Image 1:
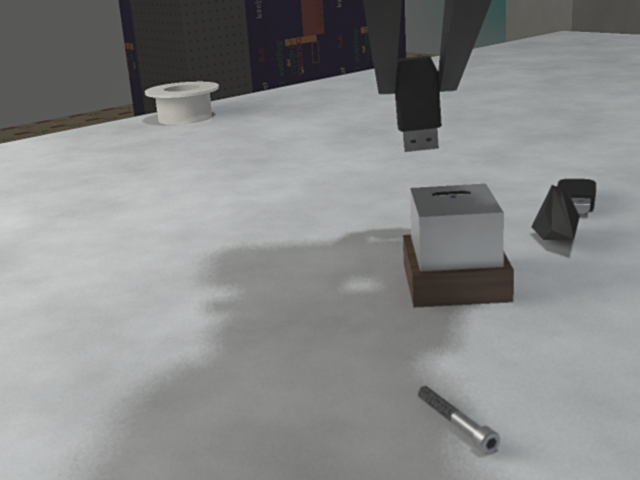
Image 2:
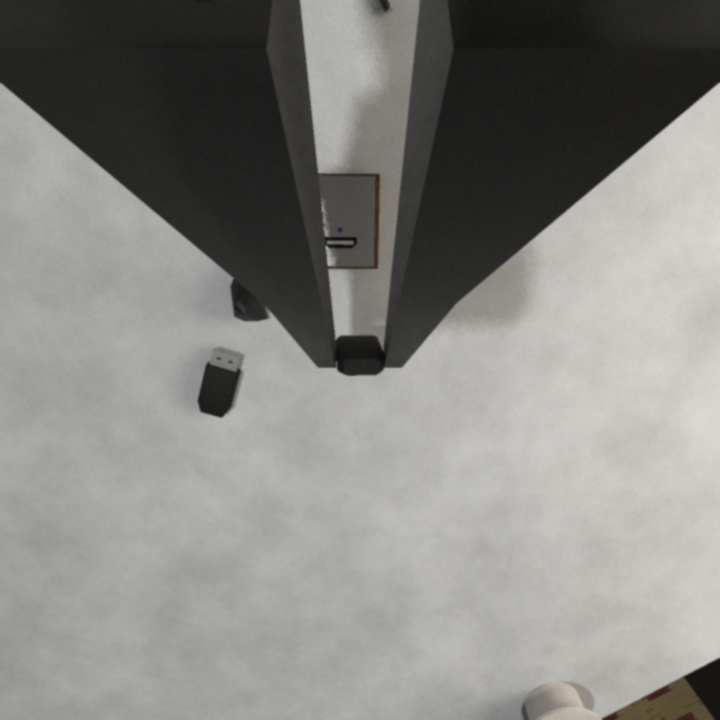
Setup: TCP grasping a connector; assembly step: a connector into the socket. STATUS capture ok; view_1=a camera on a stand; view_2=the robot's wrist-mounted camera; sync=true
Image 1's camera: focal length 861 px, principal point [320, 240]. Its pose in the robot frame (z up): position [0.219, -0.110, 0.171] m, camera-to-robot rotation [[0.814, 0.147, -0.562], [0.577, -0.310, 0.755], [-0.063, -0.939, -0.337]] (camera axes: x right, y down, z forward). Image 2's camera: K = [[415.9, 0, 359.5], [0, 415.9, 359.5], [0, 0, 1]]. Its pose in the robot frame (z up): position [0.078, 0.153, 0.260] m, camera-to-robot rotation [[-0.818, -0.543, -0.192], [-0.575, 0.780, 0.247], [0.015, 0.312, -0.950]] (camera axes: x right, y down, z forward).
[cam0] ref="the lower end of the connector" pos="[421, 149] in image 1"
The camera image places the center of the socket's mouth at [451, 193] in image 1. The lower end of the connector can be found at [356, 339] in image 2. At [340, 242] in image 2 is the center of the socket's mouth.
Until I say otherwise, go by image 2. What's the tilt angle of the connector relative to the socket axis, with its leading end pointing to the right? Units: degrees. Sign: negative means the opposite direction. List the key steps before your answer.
Leading end at [356, 339]
30 mm back along its center line: [360, 361]
If it were straight, that would be at [356, 361]
The difference has a component of 3.8 px to the right
At about 2.71 px/mm, that's 3.8 / 2.71 = 1.4 mm
Its back end leans asin(1.4 / 30) = 3° that way, so its leading end points to the left
So: -3
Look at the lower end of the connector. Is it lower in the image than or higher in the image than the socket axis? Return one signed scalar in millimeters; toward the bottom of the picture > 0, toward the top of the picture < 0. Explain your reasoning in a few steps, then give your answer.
Leading end at [356, 339], socket at [340, 242]
Gap along the axis ≈ 6.9 mm
Pushed straight in, it lands at [356, 335]
Its miss has a component of 92.9 px toward the bottom of the picture
Scale that way ≈ 2.29 px/mm
Offset = 92.9 / 2.29 = 40.6 mm
So: 40.6
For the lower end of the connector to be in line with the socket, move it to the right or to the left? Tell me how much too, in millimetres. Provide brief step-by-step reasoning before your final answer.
Leading end at [356, 339], socket at [340, 242]
Gap along the axis ≈ 6.9 mm
Pushed straight in, it lands at [356, 335]
Its miss has a component of 14.9 px to the right
Scale that way ≈ 2.29 px/mm
Offset = 14.9 / 2.29 = 6.5 mm
So: 6.5 mm left
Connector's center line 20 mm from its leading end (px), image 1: [417, 101]
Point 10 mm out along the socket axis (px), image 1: [450, 166]
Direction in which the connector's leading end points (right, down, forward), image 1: [0.11, 0.93, 0.34]
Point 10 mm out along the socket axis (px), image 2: [339, 243]
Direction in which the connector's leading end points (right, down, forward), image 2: [-0.06, -0.31, 0.95]
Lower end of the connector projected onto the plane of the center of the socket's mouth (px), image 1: [421, 165]
